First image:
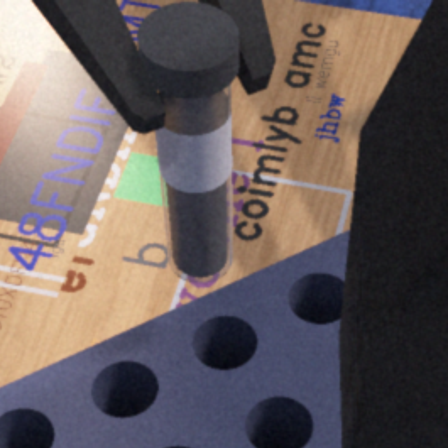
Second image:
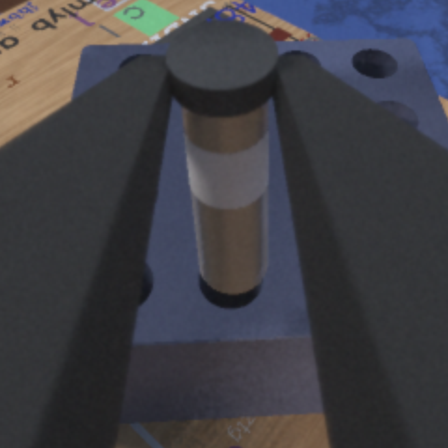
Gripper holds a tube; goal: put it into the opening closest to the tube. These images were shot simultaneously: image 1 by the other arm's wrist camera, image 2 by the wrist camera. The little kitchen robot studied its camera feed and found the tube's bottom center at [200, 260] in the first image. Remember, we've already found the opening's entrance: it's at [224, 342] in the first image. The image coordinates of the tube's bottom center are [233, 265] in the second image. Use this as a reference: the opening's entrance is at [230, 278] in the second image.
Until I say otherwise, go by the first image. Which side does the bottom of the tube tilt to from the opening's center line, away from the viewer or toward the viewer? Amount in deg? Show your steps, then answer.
Bottom at [200, 260]
50 mm back along its center line: [191, 99]
If it were straight, that would be at [181, 100]
The difference has a component of 0.2 px away from the viewer
At about 3.47 px/mm, that's 0.2 / 3.47 = 0.1 mm
Its rear end leans asin(0.1 / 50) = 0° that way
Answer: 0°
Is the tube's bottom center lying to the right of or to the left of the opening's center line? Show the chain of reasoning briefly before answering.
Bottom at [200, 260], opening at [224, 342]
Gap along the axis ≈ 23.1 mm
Pushed straight in, it lands at [207, 315]
Its miss has a component of 14.6 px to the left
Scale that way ≈ 3.65 px/mm
Offset = 14.6 / 3.65 = 4.0 mm
Answer: left
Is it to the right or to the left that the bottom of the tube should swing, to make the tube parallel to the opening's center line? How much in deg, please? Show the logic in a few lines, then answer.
Bottom at [200, 260]
50 mm back along its center line: [191, 99]
If it were straight, that would be at [181, 100]
The difference has a component of 10.8 px to the right
At about 4.85 px/mm, that's 10.8 / 4.85 = 2.2 mm
Its rear end leans asin(2.2 / 50) = 3° that way, so its bottom points to the left
Answer: right, 3°
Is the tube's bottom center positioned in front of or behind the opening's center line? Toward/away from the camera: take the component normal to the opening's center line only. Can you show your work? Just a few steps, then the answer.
The first image: bottom at [200, 260], opening at [224, 342]
The second image: bottom at [233, 265], opening at [230, 278]
Let g be the gap along the axis, d the offset away from the first image's camera, and s the offset to the right in the first image
s ≈ -4.0 mm
In the first image it looks 21.1 mm out along the axis: 0.58 g + 0.82 d + 0.01 s = 21.1
In the second image it looks 3.1 mm out along the axis: 0.52 g - 0.81 d + 0.28 s = 3.1
Solving: g = 23.0 mm, d = 9.5 mm
Answer: behind
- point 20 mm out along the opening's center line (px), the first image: [220, 296]
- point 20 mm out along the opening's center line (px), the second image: [231, 236]
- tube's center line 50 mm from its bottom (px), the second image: [225, 114]
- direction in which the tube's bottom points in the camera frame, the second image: [0.02, 0.77, 0.64]
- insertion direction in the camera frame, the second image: [-0.02, 0.76, 0.65]
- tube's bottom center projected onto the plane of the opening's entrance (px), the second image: [232, 314]
